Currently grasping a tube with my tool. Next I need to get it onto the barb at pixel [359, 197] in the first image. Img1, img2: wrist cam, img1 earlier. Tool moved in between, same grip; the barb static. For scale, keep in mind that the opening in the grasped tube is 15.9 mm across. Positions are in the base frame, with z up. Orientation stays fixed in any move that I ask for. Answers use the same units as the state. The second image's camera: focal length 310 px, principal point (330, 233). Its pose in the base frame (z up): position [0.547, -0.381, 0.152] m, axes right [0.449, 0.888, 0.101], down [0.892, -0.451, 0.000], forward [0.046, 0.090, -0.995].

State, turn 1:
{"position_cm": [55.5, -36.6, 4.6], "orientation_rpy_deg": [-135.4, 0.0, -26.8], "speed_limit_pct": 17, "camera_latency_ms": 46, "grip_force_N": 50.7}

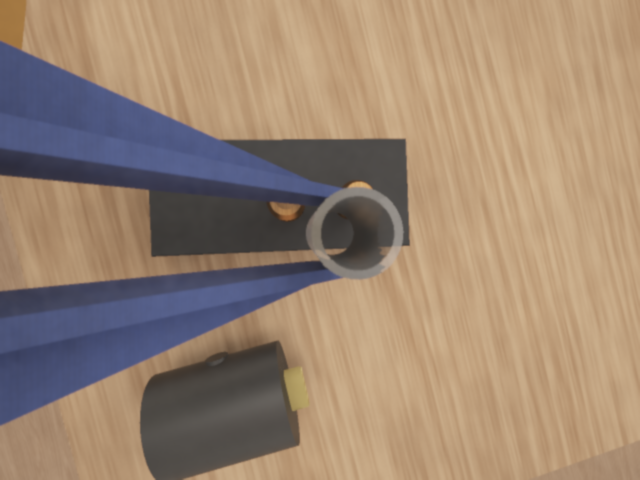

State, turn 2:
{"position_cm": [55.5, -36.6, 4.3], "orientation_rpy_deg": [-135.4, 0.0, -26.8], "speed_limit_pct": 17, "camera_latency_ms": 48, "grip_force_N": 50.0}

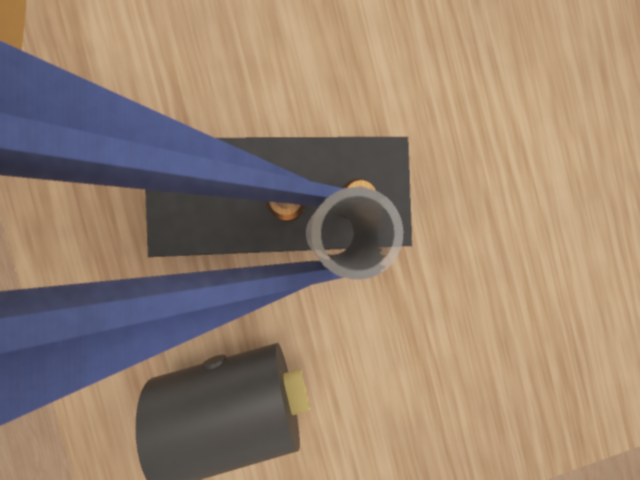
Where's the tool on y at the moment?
-36.6
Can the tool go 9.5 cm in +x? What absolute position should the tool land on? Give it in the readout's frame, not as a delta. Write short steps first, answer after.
Now at [55.5, -36.6, 4.3]
Move by [9.5, 0.0, 0.0]
x: 55.5 + 9.5 = 65.0
y: -36.6 + 0.0 = -36.6
z: 4.3 + 0.0 = 4.3
Answer: [65.0, -36.6, 4.3]
